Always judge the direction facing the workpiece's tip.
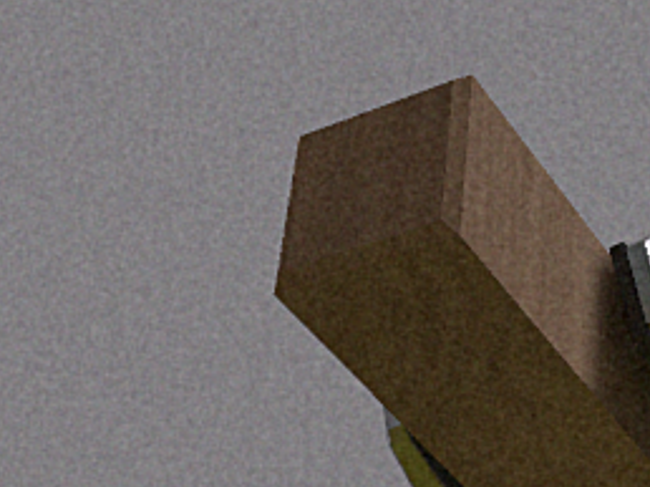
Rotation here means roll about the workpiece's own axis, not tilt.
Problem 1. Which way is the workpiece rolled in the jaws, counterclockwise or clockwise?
clockwise

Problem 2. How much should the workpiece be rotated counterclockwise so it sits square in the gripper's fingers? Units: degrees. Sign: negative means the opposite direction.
12.3
